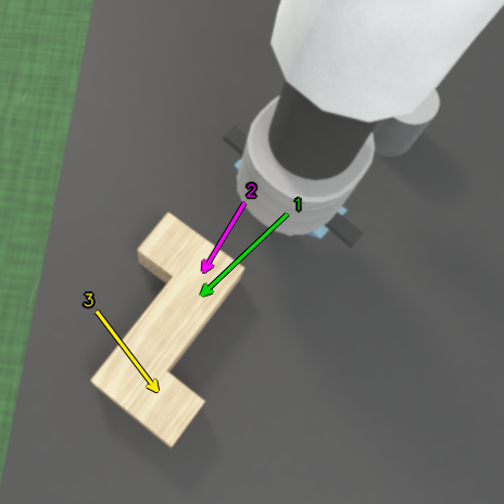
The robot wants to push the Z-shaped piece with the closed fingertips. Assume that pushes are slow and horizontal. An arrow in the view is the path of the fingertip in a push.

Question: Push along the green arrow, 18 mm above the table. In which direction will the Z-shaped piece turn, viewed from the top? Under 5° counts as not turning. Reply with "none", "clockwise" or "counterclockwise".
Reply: none
